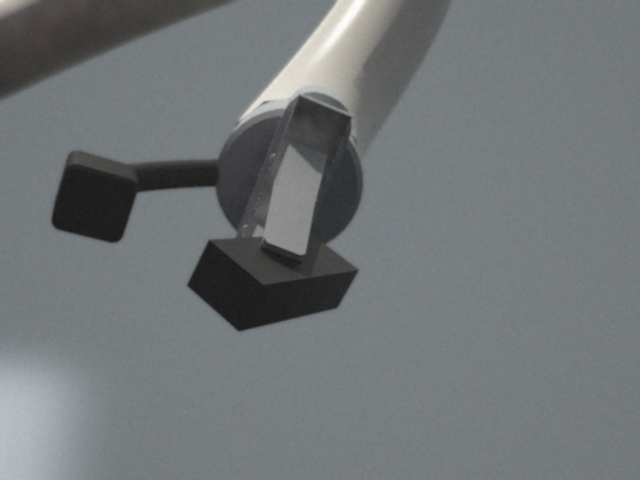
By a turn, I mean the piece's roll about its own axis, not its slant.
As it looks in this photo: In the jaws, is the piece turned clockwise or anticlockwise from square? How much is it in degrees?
5° clockwise
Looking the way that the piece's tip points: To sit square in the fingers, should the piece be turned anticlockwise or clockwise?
clockwise
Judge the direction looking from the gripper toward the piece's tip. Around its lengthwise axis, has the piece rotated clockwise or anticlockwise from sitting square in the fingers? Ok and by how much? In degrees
5° anticlockwise
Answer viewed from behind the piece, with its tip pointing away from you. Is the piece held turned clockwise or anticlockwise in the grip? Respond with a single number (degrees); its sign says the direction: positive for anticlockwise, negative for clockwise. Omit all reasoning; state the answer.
+5
